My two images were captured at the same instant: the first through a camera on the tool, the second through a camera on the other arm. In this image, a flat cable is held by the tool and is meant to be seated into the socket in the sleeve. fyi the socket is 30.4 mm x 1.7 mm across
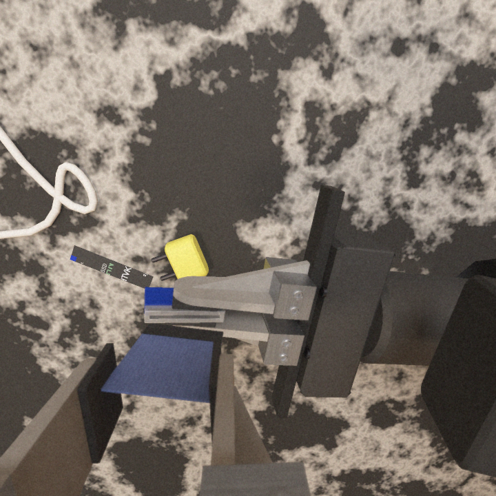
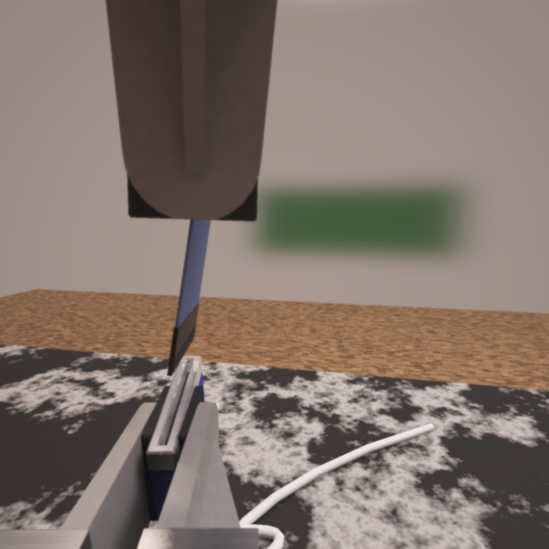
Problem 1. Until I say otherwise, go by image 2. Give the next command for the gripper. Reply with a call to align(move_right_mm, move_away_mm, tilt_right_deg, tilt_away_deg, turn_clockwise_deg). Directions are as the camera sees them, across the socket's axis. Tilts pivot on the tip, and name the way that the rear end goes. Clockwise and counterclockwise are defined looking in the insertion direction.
align(-2.2, -0.7, -14, -15, 1)
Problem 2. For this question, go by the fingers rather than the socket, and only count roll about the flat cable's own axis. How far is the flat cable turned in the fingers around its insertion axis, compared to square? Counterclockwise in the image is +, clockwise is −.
-8°
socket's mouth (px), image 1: (186, 317)
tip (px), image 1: (186, 328)
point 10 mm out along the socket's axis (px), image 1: (188, 330)
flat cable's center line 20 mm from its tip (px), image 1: (176, 351)
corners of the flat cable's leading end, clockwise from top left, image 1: (150, 323), (222, 331), (222, 333), (150, 325)
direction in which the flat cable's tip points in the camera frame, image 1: [0.00, -0.17, 0.99]
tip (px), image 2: (182, 353)
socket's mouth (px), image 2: (178, 395)
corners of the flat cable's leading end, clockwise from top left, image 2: (190, 337), (194, 337), (172, 375), (167, 375)
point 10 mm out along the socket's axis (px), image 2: (174, 362)
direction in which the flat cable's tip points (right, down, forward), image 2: [-0.16, 0.98, 0.09]
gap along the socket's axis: 12 mm
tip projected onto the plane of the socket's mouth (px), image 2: (186, 391)
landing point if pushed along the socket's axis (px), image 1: (183, 313)
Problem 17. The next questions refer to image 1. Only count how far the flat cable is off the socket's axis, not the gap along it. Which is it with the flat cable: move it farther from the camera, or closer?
Move it farther from the camera, 2 mm.
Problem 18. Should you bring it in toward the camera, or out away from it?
Out away from it
